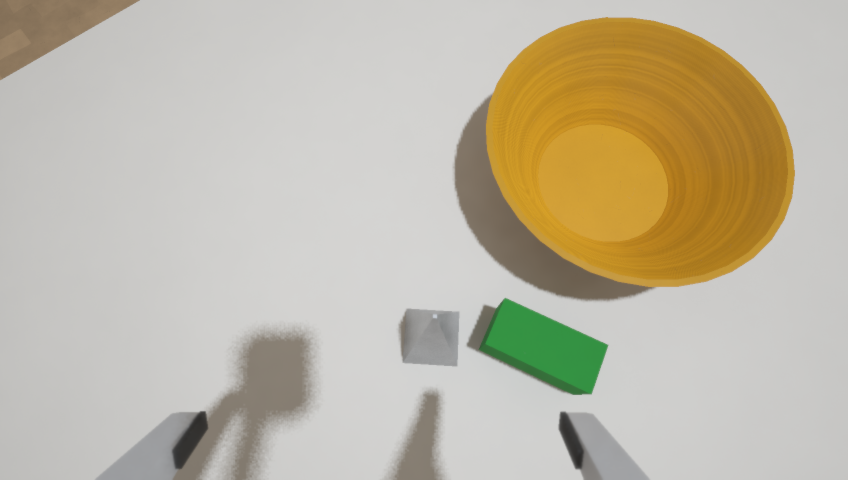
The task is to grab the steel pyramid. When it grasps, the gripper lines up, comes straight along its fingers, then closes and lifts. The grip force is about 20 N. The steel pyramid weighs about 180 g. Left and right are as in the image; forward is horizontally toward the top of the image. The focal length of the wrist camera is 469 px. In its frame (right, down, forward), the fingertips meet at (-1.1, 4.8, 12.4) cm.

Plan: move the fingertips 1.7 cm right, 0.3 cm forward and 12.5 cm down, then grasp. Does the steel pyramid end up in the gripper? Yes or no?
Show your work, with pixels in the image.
Open fingertips: (344, 402) and (523, 403)
Their height above the table: 1.3 cm
Way in: clear.
Between the pads: nothing. They close 2.9 cm to the side of it.
Answer: No

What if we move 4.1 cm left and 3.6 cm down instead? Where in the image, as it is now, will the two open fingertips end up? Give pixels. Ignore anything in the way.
(131, 414) and (407, 415)

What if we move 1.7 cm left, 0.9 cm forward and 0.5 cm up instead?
(139, 381) and (494, 381)

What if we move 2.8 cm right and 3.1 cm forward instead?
(322, 303) and (646, 304)
